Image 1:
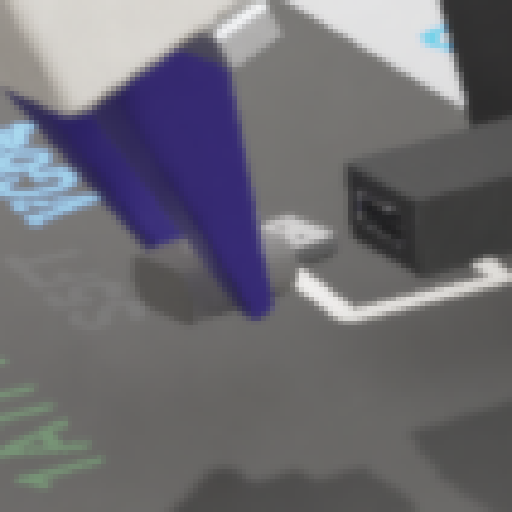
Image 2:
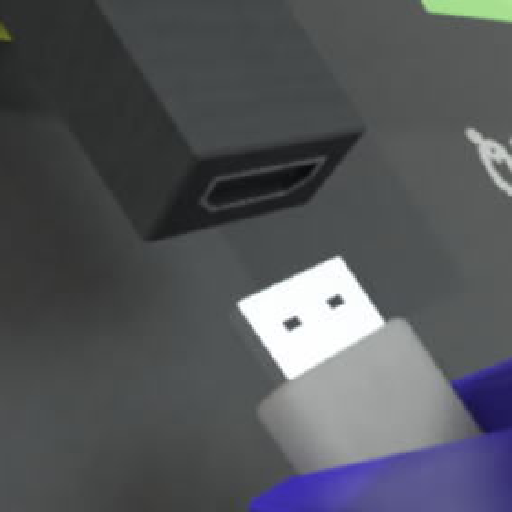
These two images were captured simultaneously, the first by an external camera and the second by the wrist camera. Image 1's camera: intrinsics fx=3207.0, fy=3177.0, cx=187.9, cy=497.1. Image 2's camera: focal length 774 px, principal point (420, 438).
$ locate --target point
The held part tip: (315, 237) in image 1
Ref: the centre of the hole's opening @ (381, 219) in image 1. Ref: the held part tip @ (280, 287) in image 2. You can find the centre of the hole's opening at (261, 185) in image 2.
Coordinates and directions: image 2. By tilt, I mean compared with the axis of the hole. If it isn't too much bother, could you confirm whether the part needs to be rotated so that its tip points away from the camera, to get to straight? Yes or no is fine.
Yes

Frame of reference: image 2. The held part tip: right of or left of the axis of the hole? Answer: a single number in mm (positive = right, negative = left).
-4.1

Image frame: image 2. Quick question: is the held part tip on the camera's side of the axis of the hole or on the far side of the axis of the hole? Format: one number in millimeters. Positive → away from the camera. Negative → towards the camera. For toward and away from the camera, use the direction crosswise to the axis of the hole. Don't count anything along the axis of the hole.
-1.5

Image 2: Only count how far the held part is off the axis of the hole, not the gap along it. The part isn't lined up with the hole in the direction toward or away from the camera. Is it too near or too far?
Too near

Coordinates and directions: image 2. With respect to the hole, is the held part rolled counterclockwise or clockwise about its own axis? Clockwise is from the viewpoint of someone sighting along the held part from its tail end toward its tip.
counterclockwise

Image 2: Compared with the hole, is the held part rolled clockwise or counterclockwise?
counterclockwise
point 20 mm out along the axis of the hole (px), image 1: (275, 249)
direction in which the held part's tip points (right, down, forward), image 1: [0.85, -0.32, 0.42]
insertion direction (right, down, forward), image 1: [0.88, -0.27, 0.38]
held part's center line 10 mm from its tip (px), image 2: (336, 368)
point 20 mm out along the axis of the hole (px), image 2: (366, 346)
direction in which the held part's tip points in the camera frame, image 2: [-0.56, -0.82, -0.06]
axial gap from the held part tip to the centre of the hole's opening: 10.4 mm
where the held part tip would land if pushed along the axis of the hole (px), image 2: (225, 201)
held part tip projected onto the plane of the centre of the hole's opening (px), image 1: (369, 222)

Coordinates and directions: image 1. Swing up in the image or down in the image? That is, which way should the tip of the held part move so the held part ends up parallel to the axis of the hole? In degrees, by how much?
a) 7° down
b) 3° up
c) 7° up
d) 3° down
d

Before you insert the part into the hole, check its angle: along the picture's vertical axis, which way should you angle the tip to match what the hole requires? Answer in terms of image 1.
Down
